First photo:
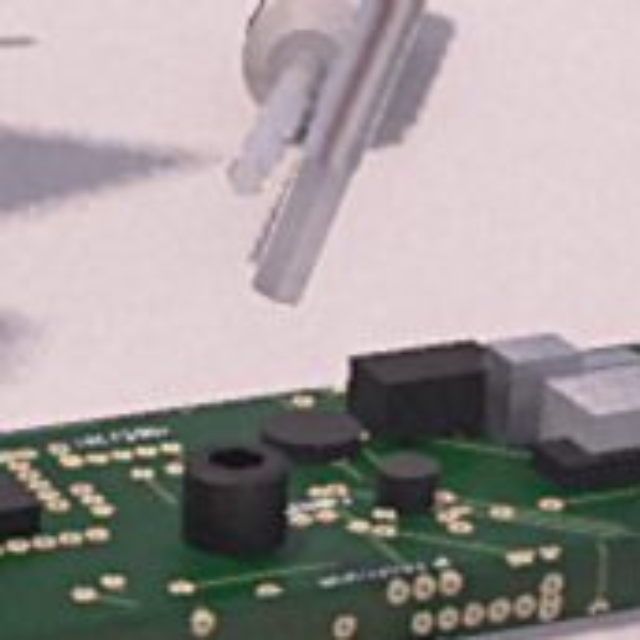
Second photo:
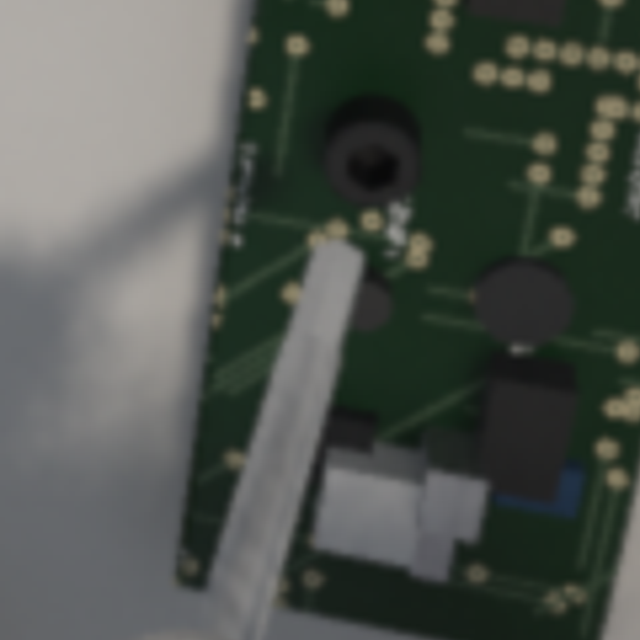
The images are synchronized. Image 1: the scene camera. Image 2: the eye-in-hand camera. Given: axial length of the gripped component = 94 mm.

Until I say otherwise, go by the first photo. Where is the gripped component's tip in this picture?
(274, 293)

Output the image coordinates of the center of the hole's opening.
(236, 458)

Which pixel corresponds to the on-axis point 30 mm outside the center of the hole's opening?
(251, 34)

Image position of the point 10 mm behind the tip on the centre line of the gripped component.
(330, 158)

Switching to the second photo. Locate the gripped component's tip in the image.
(339, 256)

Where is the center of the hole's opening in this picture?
(372, 167)

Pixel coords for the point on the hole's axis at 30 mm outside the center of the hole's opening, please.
(369, 368)

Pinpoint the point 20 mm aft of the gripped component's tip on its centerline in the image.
(279, 460)

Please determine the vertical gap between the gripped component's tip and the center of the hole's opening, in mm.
12.7 mm

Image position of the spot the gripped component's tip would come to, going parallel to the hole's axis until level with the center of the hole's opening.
(343, 179)

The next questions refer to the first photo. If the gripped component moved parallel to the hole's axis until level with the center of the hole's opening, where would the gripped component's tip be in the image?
(267, 466)

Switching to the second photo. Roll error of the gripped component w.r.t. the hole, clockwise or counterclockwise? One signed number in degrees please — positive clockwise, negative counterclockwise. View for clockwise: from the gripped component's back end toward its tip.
-3

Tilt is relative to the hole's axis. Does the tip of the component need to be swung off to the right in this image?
No.

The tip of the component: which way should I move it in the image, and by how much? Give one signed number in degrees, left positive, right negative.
10°

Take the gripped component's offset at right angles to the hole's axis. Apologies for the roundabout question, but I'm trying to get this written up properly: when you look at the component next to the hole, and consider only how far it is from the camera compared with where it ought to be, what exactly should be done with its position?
Move it closer to the camera

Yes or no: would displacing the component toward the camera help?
Yes

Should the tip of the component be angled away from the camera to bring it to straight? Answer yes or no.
yes

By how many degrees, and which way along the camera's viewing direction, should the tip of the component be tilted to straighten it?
17° away from the camera

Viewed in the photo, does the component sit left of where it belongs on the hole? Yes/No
Yes

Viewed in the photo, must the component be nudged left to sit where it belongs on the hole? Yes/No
No

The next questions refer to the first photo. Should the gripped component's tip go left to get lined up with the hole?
Yes

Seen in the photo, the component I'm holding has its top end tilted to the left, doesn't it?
No
